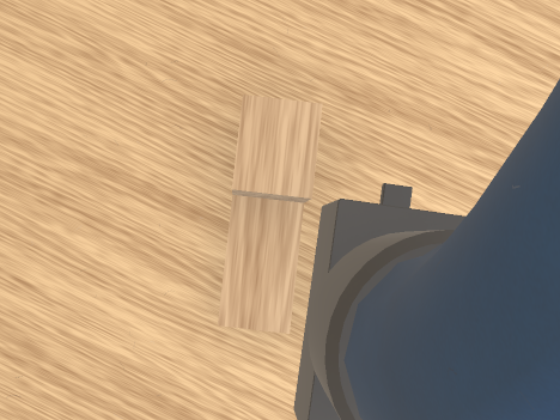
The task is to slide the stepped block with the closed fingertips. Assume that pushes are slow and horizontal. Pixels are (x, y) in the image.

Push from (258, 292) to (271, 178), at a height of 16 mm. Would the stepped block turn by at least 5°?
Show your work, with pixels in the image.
In the image, it goes mostly up.
The center of mass is at (271, 181).
The push's line passes through the center of mass.
Pushing up, through the center of mass, slides it with almost no turn.
Answer: No
